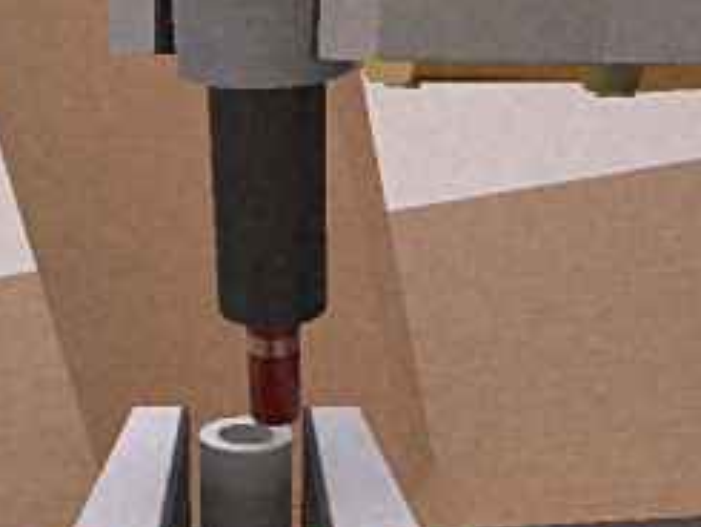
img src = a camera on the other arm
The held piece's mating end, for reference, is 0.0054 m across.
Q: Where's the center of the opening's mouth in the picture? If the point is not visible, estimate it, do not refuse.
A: (246, 433)
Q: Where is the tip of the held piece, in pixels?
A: (275, 415)
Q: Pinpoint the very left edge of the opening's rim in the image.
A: (217, 433)
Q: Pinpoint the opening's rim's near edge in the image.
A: (245, 444)
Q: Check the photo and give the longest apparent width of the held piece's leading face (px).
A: 52
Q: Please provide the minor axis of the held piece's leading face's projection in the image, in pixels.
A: 24
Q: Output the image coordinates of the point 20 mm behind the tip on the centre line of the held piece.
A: (270, 228)
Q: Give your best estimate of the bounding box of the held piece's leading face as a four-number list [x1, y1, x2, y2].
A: [250, 403, 301, 427]
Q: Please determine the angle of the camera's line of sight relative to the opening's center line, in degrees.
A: 68.5
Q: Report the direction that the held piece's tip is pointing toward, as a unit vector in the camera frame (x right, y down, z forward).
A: [0.04, 0.85, 0.53]
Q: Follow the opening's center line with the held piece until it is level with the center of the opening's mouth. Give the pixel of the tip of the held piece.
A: (275, 439)
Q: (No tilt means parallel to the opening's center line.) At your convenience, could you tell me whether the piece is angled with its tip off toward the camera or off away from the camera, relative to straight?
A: Away
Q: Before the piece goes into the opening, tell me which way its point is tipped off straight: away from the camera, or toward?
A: Away
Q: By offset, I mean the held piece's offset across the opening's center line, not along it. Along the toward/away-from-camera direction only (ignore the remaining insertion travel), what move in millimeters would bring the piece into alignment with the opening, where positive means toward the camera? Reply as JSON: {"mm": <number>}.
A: {"mm": -1.5}
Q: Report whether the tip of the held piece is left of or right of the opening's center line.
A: Right
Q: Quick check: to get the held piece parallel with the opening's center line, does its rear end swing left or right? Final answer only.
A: Right
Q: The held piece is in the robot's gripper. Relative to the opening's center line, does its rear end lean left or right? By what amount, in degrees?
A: 2.1° left
